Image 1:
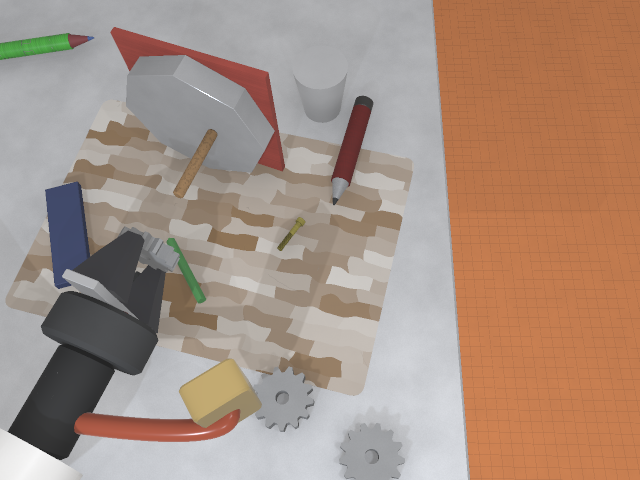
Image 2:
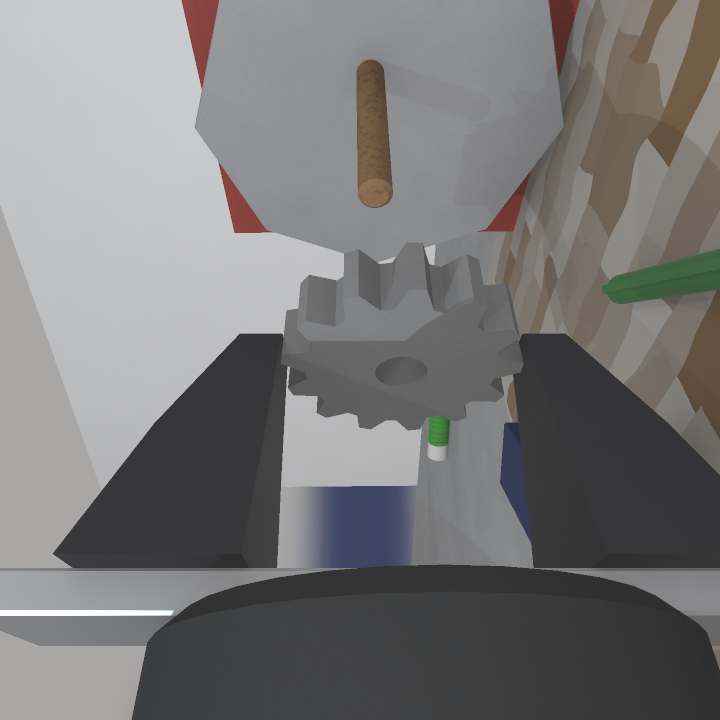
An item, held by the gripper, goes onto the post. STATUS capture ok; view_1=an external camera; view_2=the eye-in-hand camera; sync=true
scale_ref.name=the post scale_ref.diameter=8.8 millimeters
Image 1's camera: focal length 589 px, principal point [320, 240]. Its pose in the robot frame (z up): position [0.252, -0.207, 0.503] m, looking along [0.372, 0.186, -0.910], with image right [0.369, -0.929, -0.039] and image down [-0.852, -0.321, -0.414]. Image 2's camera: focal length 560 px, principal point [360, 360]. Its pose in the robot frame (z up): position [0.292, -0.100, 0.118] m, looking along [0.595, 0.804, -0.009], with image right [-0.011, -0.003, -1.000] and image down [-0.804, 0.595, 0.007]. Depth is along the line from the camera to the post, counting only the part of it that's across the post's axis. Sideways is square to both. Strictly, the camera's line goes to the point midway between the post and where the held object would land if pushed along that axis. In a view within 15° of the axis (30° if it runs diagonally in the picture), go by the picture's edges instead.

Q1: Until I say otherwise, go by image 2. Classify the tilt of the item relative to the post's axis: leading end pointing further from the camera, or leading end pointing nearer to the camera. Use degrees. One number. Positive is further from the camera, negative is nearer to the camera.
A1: 0

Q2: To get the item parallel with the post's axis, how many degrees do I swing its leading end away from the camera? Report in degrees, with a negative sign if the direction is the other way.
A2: 0
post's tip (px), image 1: [177, 195]
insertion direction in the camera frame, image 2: [-0.01, -0.80, 0.60]

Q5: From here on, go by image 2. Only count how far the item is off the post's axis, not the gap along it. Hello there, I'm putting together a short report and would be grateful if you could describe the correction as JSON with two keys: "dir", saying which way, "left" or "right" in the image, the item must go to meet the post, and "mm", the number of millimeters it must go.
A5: {"dir": "left", "mm": 4}

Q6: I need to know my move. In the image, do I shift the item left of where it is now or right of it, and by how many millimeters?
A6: Left of it, 4 mm

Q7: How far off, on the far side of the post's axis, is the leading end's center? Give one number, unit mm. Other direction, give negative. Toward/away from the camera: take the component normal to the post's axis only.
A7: 2

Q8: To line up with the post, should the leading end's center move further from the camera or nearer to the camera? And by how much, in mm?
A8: 2 mm nearer
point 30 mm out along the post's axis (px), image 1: [159, 229]
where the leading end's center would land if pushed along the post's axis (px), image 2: [390, 201]
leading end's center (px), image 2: [398, 328]
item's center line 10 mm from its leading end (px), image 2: [401, 367]
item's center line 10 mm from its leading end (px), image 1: [144, 255]
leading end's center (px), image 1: [151, 243]
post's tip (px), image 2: [375, 196]

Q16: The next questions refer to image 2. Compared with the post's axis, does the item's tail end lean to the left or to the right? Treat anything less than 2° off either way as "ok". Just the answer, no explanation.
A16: ok
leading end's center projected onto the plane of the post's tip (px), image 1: [177, 197]
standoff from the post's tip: 41 mm

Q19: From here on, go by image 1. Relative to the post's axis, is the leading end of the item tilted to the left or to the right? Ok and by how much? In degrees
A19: 1° right
